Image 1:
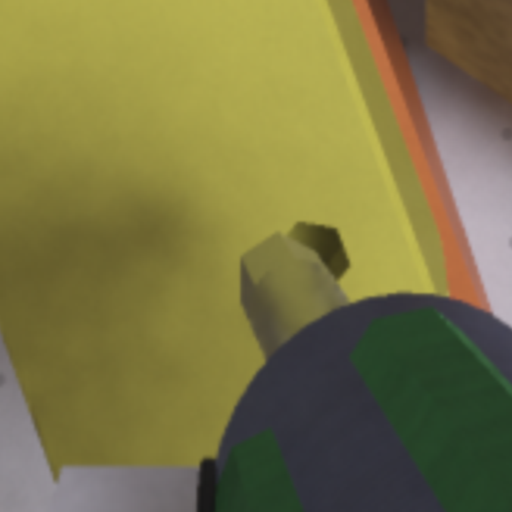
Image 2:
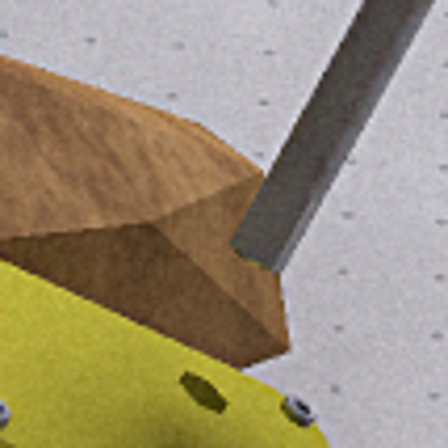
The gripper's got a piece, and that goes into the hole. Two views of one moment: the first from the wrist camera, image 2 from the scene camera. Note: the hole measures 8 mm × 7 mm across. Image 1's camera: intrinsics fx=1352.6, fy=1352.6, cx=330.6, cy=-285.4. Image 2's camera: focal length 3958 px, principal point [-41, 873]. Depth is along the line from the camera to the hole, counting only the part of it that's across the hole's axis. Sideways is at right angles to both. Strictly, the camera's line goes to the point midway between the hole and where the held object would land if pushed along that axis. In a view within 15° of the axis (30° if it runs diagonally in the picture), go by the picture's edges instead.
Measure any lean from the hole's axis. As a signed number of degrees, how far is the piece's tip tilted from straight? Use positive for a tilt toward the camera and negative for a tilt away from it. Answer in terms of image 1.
-8.7°

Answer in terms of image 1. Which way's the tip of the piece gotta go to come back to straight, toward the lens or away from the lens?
Toward

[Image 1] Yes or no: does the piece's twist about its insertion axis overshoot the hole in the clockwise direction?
Yes

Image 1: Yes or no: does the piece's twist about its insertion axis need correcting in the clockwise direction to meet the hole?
No

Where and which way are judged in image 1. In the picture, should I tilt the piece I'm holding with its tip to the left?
No

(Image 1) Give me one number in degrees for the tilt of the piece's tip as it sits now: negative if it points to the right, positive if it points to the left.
+11.7°

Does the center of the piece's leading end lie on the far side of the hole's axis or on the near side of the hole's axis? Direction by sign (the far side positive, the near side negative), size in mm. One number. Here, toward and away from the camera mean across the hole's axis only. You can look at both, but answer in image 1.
-5.5

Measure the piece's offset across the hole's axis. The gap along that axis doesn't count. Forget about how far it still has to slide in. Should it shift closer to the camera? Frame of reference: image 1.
No

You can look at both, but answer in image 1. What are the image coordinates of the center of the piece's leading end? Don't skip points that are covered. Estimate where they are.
[277, 275]

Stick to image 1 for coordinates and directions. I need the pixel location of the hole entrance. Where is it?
[312, 258]

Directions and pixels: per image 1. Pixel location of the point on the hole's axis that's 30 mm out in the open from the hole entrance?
[294, 404]

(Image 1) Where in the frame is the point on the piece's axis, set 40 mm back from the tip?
[381, 459]

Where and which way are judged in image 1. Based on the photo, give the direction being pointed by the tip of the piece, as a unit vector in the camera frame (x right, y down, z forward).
[-0.19, 0.13, 0.97]

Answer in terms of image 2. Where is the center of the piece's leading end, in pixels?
[254, 260]

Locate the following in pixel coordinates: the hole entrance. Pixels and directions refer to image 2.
[203, 392]

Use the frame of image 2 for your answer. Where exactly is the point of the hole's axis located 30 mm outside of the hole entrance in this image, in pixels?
[346, 214]

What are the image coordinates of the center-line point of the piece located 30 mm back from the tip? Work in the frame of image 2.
[376, 41]

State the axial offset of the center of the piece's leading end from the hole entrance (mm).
19.3 mm

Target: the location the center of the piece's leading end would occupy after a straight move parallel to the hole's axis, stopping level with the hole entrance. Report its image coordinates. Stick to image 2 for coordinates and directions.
[164, 374]

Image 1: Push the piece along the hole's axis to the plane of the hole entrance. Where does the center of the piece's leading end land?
[291, 200]

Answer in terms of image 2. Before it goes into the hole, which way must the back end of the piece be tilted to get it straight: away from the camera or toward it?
The back end must be tilted 11.2° toward the camera.

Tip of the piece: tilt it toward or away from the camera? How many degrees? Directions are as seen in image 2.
Away, 11.2°

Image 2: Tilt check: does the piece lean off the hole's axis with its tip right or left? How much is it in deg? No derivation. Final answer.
right, 9.3°

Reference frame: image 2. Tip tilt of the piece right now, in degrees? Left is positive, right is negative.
-9.3°
